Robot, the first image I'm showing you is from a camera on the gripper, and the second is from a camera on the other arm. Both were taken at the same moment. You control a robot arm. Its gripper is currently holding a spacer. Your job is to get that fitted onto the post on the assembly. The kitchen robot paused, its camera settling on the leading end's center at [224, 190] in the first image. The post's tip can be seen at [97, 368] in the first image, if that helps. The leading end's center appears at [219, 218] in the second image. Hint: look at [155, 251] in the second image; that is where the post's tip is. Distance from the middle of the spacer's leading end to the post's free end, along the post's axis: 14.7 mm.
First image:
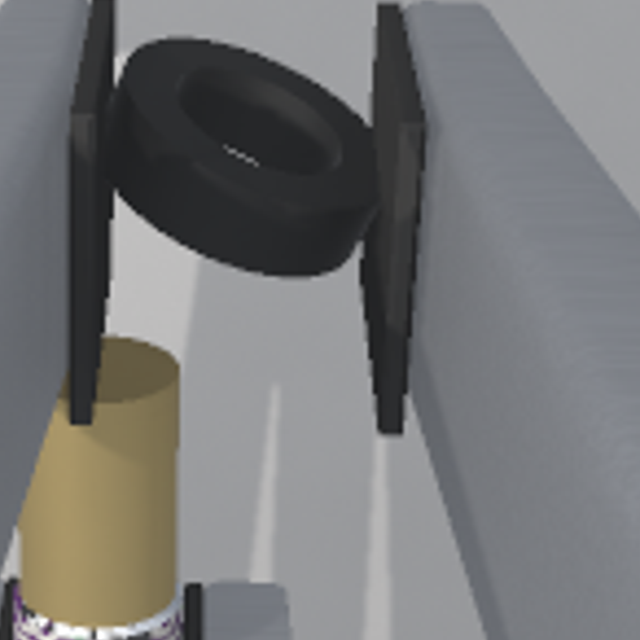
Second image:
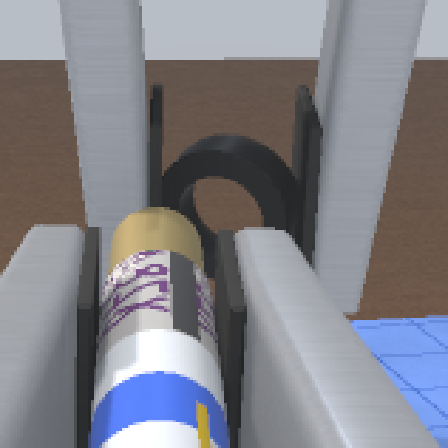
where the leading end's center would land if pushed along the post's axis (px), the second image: [224, 250]
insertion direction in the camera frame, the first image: [0.00, 0.92, 0.39]
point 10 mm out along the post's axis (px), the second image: [155, 229]
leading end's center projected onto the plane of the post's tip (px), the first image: [220, 372]
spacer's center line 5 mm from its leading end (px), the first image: [251, 135]
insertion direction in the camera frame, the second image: [-0.02, 0.42, -0.91]
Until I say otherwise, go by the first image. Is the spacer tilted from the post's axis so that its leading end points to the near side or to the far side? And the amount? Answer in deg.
far side, 11°
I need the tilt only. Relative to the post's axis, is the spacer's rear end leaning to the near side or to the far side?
near side
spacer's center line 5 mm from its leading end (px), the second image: [231, 204]
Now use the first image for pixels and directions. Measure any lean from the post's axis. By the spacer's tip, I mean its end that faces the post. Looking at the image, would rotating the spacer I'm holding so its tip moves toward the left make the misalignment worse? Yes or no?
Yes
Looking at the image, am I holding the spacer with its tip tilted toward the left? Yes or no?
Yes
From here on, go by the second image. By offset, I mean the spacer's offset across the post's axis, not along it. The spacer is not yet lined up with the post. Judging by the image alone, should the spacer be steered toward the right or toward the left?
Toward the left
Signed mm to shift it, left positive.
9.3 mm
